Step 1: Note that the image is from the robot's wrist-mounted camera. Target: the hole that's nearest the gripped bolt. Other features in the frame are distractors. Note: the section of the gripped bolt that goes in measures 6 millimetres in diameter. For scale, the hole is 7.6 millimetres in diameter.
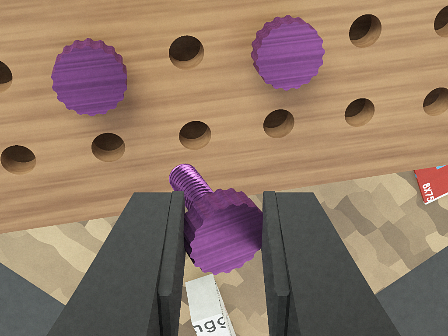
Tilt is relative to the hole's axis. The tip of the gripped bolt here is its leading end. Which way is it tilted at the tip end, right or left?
left

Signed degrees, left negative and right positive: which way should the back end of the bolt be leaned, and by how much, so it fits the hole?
-14°

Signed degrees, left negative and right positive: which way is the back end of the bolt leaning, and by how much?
+14°

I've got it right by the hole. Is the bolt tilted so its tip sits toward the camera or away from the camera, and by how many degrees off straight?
Tip toward the camera, 3°

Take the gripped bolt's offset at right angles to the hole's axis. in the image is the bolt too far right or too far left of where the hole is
too far left

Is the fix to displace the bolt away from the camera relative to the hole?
Yes
